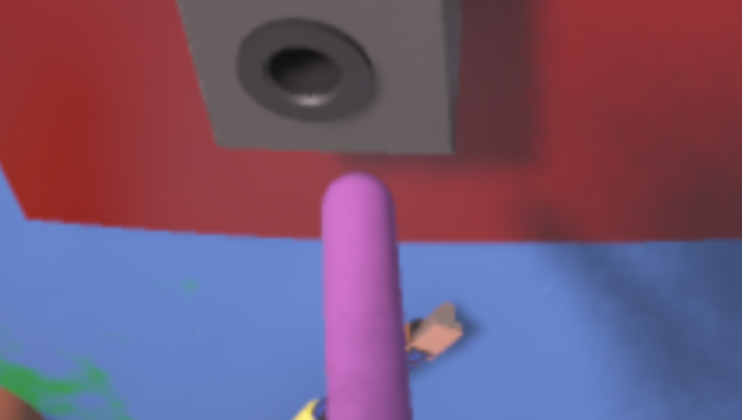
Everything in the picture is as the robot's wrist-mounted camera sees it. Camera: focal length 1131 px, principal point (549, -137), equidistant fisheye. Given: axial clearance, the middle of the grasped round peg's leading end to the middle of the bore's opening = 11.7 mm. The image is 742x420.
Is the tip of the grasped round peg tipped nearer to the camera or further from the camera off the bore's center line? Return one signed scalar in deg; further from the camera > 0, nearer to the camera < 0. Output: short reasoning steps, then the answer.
If it were straight, the grasped round peg would be seen about 52° from end-on
It's seen about 48° from end-on
Its rear end leans 52 - 48 = 4° nearer to the camera, so its tip points further from the camera
Answer: 4
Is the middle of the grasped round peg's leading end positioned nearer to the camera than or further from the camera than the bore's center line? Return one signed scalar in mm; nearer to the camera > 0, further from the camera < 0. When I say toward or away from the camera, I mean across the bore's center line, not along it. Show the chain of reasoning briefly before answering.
Tip at (357, 182), bore at (303, 76)
Gap along the axis ≈ 11.7 mm
Pushed straight in, it lands at (368, 99)
Its miss has a component of 10.6 px further from the camera
Scale that way ≈ 6.12 px/mm
Offset = 10.6 / 6.12 = 1.7 mm
Answer: -1.7
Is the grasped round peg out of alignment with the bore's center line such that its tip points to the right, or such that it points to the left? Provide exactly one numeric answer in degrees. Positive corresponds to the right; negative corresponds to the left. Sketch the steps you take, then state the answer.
Tip at (357, 182)
20 mm back along its center line: (365, 342)
If it were straight, that would be at (337, 349)
The difference has a component of 26.7 px to the right
At about 10.99 px/mm, that's 26.7 / 10.99 = 2.4 mm
Its rear end leans asin(2.4 / 20) = 7° that way, so its tip points to the left
Answer: -7
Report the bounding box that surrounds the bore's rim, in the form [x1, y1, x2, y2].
[267, 51, 339, 101]
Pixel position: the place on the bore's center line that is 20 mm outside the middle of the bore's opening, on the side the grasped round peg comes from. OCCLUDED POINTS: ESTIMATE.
(275, 224)
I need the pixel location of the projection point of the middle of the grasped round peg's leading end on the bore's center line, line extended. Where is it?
(287, 159)
